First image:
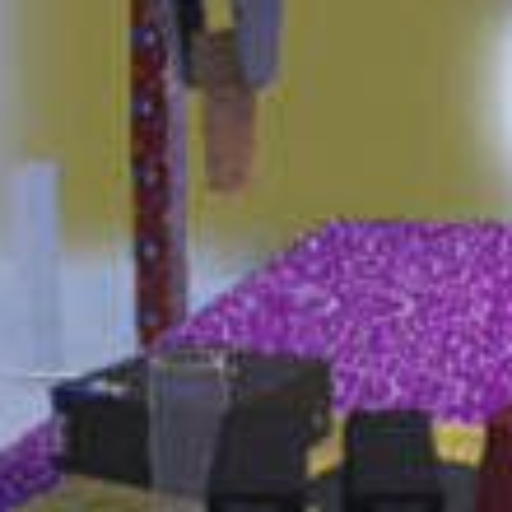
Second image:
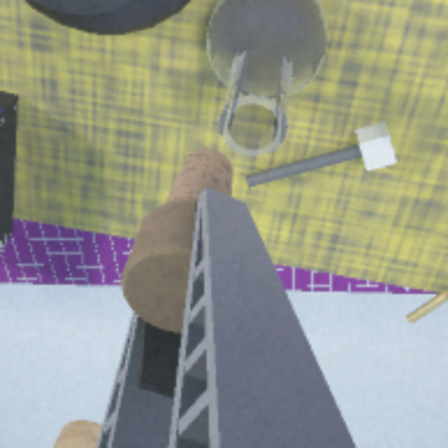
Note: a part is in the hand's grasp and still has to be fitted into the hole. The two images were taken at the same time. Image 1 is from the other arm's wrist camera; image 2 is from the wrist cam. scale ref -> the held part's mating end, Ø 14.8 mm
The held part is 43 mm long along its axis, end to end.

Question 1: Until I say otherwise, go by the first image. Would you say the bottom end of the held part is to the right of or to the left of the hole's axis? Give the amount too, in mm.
13.0 mm right

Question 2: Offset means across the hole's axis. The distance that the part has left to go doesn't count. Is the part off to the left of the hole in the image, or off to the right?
It's off to the right.

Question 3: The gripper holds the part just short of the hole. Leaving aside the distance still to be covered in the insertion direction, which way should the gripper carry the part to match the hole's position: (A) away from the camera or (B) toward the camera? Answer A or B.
B

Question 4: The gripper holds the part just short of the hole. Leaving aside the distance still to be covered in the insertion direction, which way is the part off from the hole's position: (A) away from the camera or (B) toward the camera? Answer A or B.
A

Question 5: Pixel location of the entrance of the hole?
[186, 359]

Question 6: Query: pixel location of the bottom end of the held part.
[229, 190]

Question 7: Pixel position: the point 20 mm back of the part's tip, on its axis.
[229, 117]

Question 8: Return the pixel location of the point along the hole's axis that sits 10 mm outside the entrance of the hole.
[185, 323]

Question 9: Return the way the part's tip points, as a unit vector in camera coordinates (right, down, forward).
[0.00, 0.98, 0.21]

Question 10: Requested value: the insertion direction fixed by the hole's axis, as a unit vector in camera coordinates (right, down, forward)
[0.00, 0.98, 0.21]

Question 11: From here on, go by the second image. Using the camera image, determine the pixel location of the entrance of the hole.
[252, 127]

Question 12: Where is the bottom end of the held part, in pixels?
[207, 171]

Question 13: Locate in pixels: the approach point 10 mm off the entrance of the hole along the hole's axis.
[250, 142]

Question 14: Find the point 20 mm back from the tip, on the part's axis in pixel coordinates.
[195, 219]

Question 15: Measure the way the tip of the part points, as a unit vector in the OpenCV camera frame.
[0.16, -0.53, 0.84]

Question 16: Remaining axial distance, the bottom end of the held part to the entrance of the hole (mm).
46.3 mm

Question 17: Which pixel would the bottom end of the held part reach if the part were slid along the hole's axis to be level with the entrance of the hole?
[228, 93]

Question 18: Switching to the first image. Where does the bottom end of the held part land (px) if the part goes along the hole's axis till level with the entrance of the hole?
[232, 355]

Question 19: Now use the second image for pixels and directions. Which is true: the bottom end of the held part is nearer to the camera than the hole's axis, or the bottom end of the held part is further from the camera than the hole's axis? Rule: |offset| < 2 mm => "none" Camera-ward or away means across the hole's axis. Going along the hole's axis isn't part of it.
nearer

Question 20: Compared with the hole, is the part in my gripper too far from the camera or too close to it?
It's too close to the camera.
